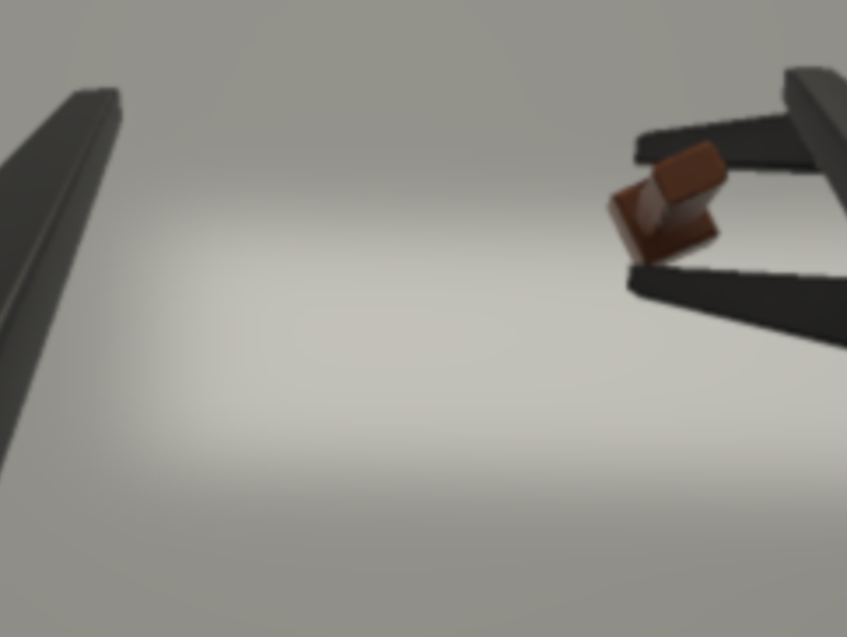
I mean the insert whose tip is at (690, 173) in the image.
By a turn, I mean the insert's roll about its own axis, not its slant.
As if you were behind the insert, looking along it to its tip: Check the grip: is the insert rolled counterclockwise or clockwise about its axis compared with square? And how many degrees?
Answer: Clockwise, 29°
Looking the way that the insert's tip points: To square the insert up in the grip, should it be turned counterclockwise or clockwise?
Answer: Counterclockwise
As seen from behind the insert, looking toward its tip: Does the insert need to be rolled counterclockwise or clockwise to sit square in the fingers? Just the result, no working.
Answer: Counterclockwise
